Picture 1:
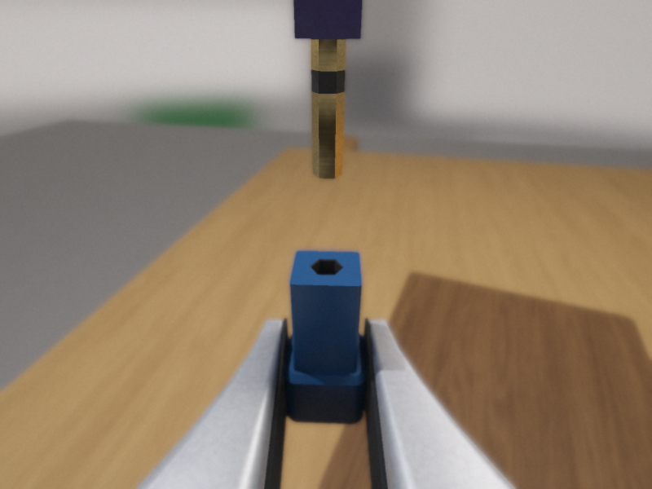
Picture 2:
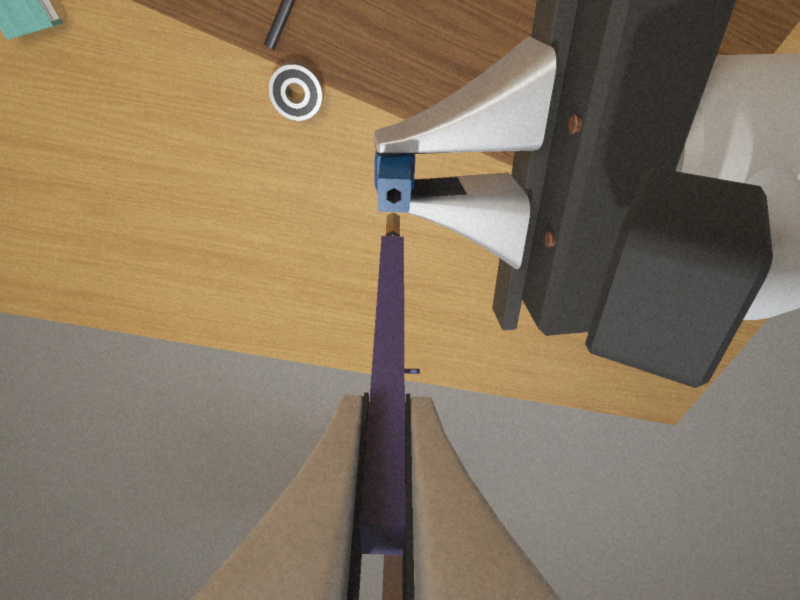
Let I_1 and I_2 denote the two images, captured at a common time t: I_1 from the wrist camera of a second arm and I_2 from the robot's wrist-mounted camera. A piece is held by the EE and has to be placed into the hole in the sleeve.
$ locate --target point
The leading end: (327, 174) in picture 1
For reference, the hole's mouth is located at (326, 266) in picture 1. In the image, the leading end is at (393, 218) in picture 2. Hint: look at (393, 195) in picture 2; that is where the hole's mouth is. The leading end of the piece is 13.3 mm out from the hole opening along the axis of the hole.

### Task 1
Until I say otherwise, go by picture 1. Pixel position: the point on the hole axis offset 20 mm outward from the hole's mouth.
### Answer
(327, 117)

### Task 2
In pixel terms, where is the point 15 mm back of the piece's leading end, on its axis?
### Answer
(328, 35)

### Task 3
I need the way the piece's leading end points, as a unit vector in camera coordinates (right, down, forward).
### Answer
[-0.01, 0.87, 0.49]

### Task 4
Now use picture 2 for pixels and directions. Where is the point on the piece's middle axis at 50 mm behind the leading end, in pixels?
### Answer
(388, 359)

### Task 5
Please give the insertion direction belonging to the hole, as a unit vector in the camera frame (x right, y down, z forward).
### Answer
[0.00, -0.60, 0.80]

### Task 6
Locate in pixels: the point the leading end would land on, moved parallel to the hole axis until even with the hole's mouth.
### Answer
(394, 195)

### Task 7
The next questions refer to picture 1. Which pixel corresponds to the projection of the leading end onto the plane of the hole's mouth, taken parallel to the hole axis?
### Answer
(326, 266)

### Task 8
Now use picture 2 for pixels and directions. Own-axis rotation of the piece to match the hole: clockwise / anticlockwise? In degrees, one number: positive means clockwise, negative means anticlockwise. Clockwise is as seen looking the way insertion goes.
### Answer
0

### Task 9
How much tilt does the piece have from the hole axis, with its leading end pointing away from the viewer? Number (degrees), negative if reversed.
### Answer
0

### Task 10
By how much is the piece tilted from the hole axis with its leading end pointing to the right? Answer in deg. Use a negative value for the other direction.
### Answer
0

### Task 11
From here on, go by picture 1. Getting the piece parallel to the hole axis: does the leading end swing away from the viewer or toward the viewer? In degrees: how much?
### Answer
0 degrees
